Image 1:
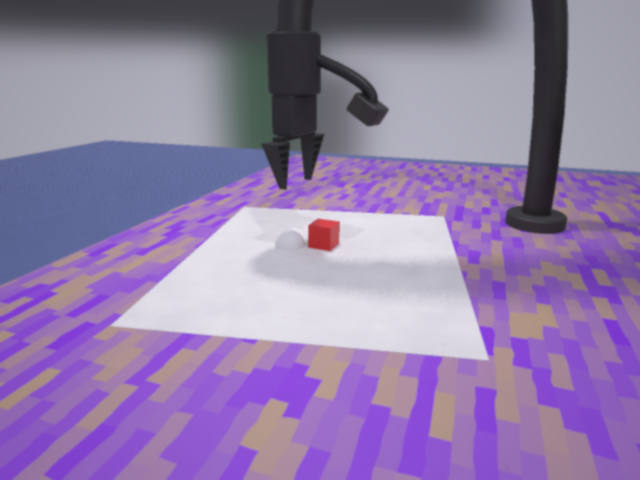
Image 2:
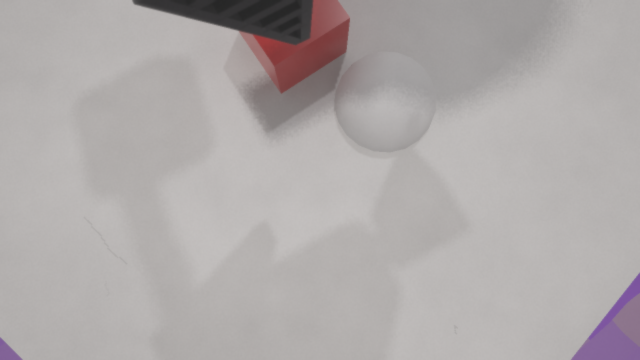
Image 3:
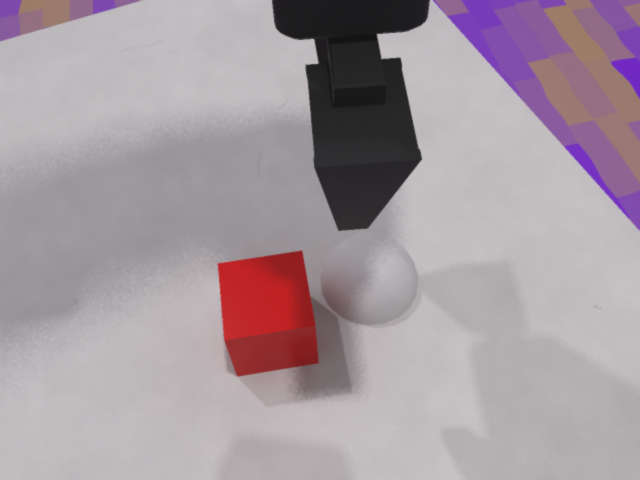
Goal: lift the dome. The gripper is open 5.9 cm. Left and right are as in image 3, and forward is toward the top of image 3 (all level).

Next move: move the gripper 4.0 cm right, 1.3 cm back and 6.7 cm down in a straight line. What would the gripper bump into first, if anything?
Nothing
